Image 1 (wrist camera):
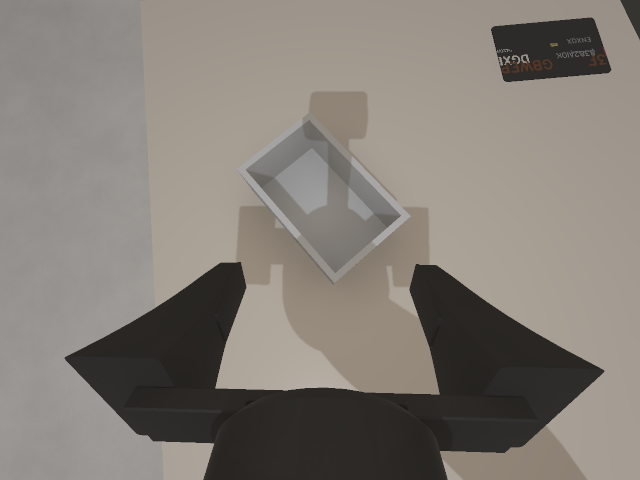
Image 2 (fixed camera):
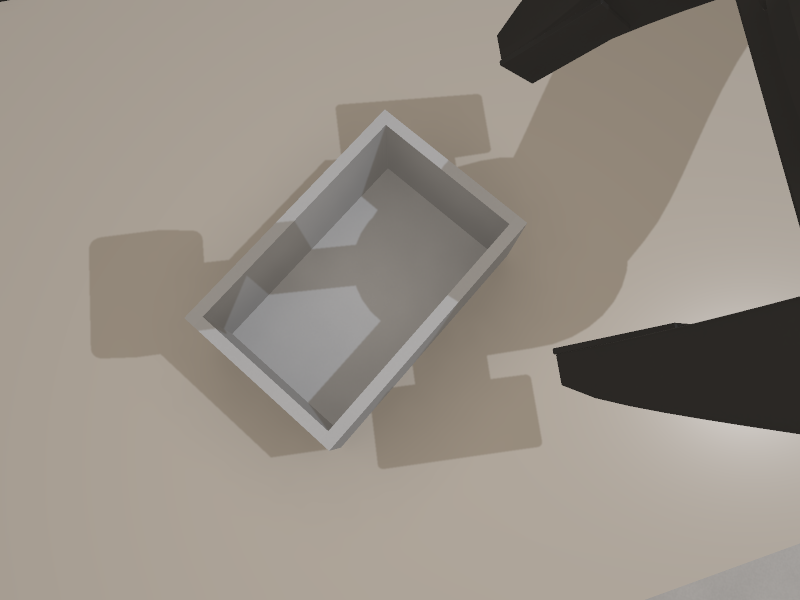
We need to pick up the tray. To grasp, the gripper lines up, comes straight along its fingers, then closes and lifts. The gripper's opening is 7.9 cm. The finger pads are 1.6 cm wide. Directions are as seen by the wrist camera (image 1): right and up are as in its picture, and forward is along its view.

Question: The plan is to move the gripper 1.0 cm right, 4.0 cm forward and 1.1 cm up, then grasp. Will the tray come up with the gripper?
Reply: No
